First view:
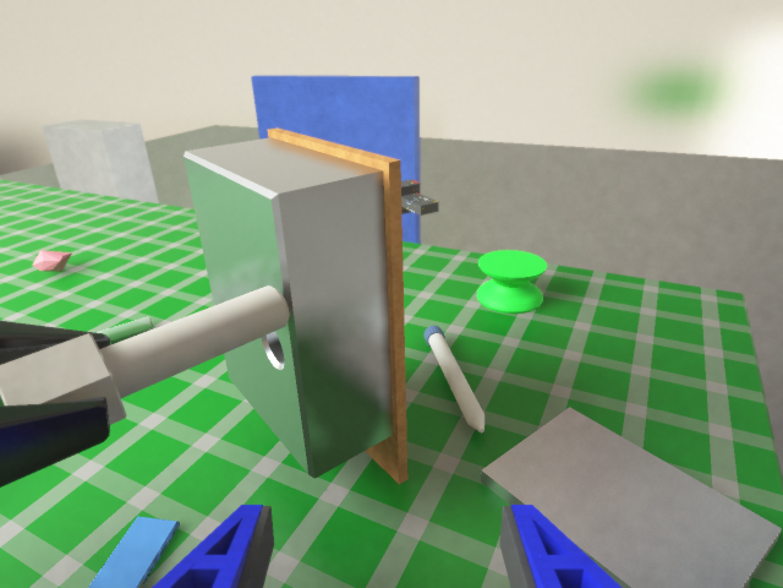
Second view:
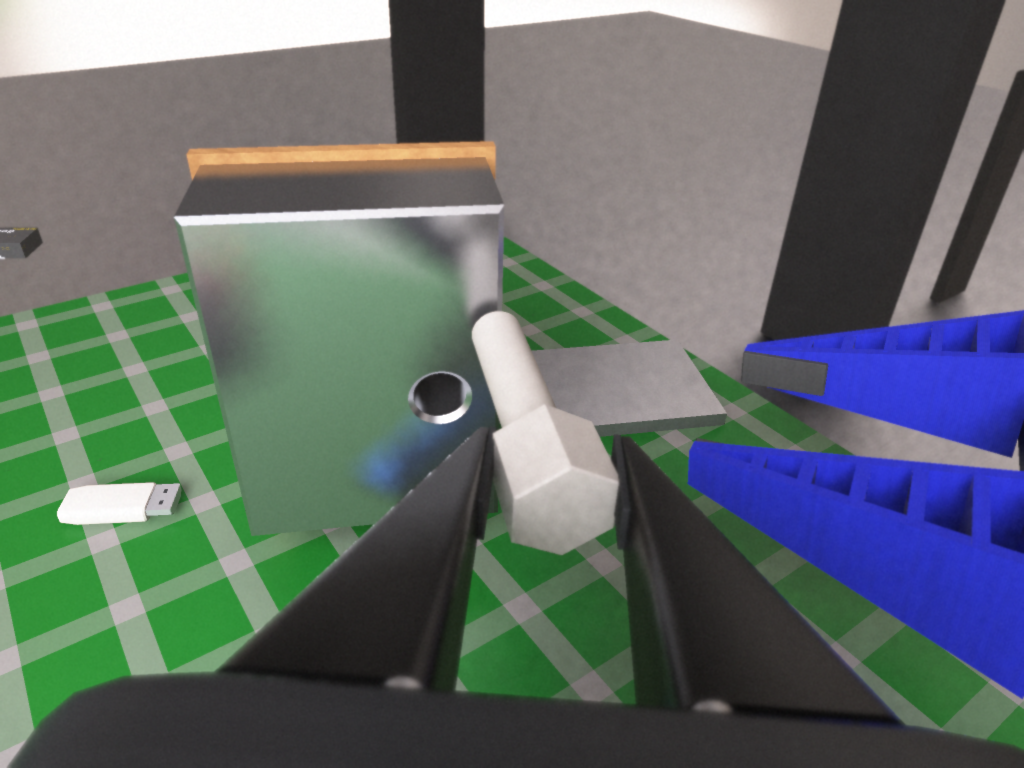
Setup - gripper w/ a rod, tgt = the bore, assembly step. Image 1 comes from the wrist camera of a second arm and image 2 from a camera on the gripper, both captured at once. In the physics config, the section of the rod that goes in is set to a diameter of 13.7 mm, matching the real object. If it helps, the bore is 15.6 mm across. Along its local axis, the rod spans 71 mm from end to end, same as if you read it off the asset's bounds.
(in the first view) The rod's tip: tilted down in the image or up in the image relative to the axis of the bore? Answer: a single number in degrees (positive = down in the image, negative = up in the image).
-3.1
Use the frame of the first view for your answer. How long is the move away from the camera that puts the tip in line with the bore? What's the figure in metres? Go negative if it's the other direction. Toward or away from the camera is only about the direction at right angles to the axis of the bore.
0.025
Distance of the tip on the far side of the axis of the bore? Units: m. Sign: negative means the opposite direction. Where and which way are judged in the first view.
-0.025
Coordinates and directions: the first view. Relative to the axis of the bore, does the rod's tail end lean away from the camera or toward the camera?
toward
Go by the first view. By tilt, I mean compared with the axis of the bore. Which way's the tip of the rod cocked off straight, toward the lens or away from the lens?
Away
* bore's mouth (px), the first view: (271, 345)
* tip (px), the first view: (279, 304)
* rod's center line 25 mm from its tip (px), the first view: (202, 336)
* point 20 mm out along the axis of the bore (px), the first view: (216, 366)
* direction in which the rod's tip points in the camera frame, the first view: [0.75, -0.33, 0.57]
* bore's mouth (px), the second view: (440, 398)
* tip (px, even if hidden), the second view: (495, 329)
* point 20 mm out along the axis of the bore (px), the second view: (446, 441)
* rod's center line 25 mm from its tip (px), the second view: (515, 382)
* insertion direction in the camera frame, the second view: [-0.16, -0.57, 0.81]
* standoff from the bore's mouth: 0.001 m
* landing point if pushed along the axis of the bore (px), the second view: (494, 327)
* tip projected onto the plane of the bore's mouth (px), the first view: (284, 303)
